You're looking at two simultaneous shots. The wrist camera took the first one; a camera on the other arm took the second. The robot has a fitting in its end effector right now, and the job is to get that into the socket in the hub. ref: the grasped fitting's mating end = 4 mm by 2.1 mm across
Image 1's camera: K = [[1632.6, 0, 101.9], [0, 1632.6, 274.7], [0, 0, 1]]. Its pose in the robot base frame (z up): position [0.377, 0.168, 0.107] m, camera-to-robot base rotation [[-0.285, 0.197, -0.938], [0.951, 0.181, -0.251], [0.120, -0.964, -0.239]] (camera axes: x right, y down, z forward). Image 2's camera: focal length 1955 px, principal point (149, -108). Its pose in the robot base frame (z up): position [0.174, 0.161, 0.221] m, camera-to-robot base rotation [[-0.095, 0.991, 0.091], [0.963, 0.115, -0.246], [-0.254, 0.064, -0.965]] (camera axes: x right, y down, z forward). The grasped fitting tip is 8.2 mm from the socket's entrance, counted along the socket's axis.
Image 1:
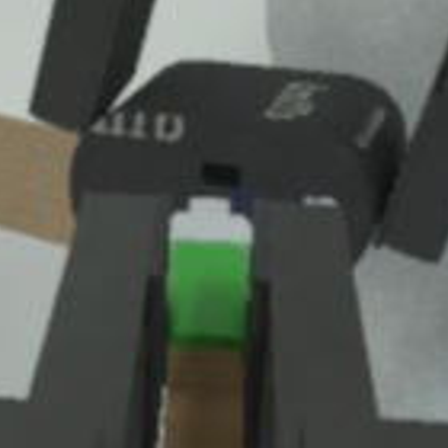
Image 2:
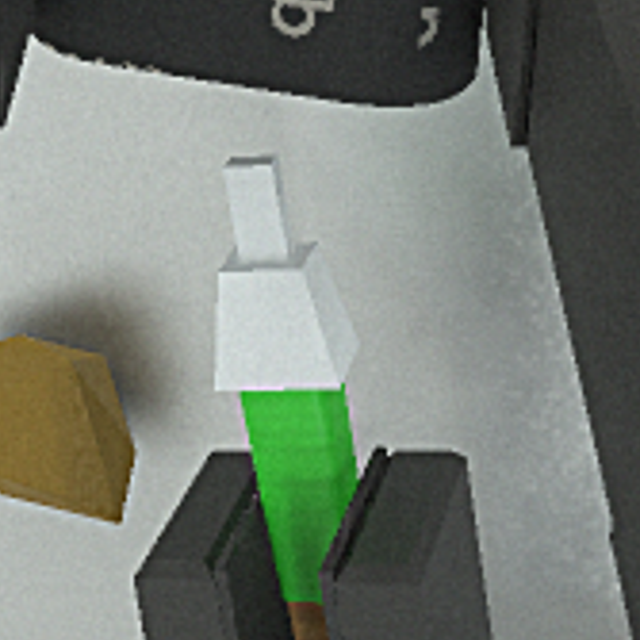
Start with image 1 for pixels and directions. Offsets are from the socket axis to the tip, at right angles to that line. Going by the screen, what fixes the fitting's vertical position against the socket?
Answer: Bring it higher

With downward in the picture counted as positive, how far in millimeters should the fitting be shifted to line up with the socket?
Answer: -1 mm

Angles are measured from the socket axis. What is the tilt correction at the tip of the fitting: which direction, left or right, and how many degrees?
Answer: Right, 13°

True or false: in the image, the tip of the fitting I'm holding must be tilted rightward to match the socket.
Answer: True

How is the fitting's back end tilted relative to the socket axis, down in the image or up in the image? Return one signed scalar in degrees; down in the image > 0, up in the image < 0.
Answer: 4
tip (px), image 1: (209, 207)
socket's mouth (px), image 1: (220, 175)
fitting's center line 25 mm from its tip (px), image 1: (206, 306)
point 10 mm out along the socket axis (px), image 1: (198, 202)
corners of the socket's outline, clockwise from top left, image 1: (201, 162), (241, 166), (239, 189), (200, 184)
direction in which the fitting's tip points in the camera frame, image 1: [0.07, -0.41, 0.91]
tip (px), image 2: (250, 161)
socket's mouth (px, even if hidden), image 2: (243, 63)
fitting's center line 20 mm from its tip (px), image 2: (293, 393)
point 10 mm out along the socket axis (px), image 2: (234, 185)
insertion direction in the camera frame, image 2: [0.06, -0.97, -0.23]
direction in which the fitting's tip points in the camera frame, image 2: [-0.18, -0.96, -0.21]
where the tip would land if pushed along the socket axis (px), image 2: (257, 61)
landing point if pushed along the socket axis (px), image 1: (227, 185)
